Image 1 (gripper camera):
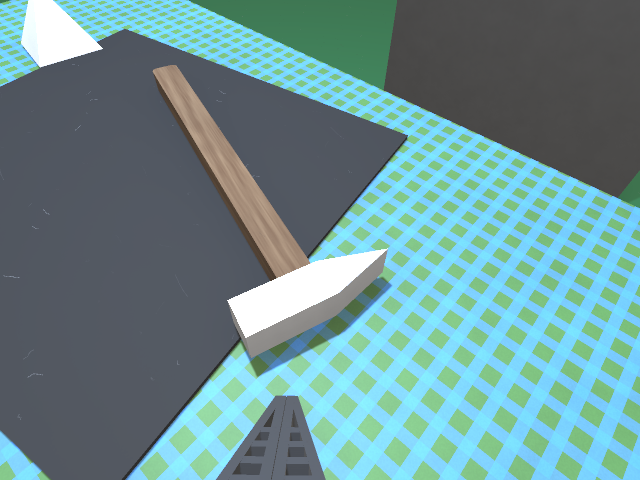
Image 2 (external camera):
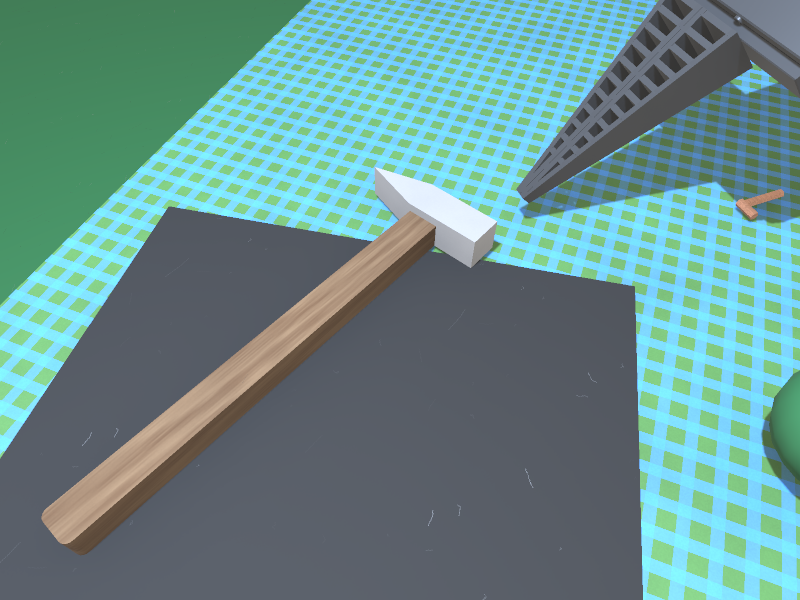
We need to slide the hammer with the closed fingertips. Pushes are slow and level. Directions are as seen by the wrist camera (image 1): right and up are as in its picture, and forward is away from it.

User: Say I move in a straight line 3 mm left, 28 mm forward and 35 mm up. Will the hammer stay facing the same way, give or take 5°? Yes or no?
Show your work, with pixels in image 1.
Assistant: The push goes from [286, 404] to [285, 305].
In image 1, it goes mostly up.
The center of mass is at [285, 271]. Projected to the push's height, it's at [285, 264].
The push's line passes through the center of mass.
Pushing up, through the center of mass, slides it with almost no turn.
Answer: Yes

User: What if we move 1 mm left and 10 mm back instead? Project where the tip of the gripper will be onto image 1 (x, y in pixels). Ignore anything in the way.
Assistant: [282, 414]

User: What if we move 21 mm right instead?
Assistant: [341, 404]
